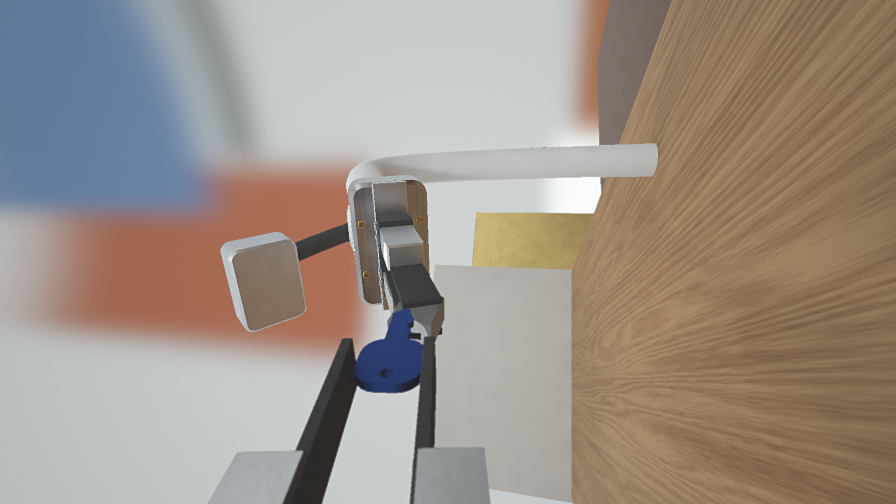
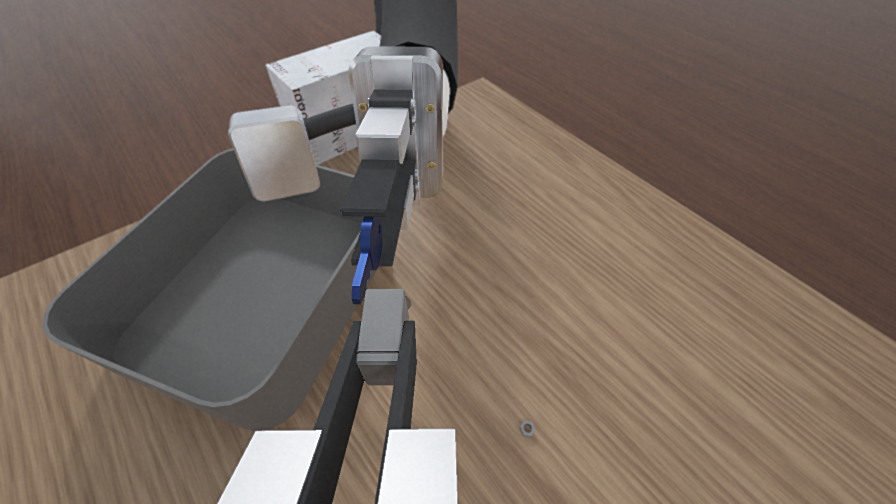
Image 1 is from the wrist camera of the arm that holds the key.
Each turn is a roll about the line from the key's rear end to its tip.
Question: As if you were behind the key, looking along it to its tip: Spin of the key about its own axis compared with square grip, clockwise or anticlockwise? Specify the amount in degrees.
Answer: 0 degrees
